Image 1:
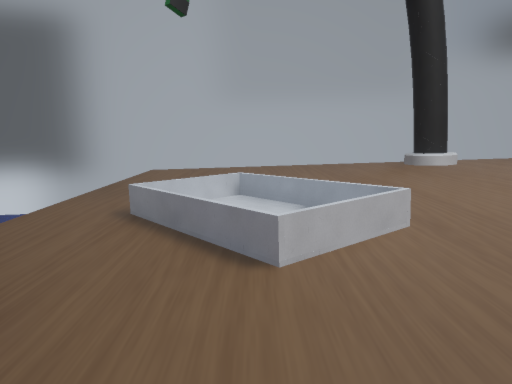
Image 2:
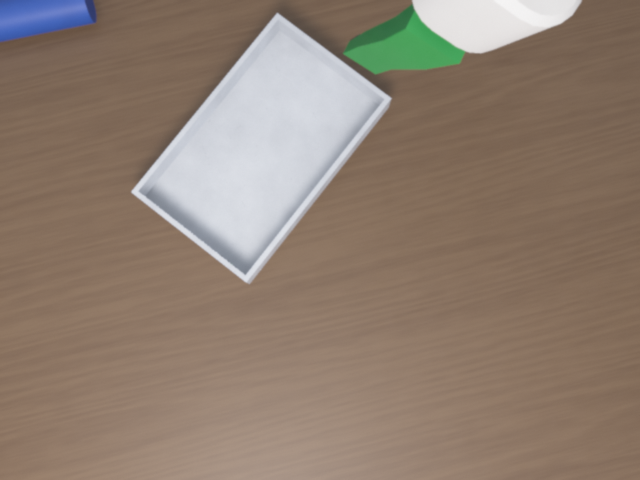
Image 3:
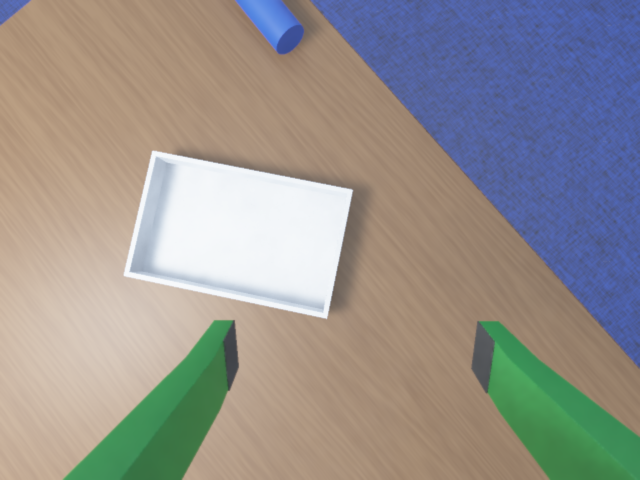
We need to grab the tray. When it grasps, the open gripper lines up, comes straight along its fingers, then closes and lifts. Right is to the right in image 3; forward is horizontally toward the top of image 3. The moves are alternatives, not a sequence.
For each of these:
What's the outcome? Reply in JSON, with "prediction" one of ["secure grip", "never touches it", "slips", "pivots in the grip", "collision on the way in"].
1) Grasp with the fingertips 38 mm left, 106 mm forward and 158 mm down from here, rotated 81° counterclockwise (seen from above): {"prediction": "never touches it"}
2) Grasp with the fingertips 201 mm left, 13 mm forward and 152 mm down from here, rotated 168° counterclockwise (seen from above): {"prediction": "never touches it"}
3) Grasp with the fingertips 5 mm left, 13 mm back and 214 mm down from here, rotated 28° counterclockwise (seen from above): {"prediction": "collision on the way in"}
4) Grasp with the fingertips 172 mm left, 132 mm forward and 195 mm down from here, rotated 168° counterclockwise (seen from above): {"prediction": "collision on the way in"}
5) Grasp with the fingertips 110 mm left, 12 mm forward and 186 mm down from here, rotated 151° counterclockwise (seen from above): {"prediction": "collision on the way in"}
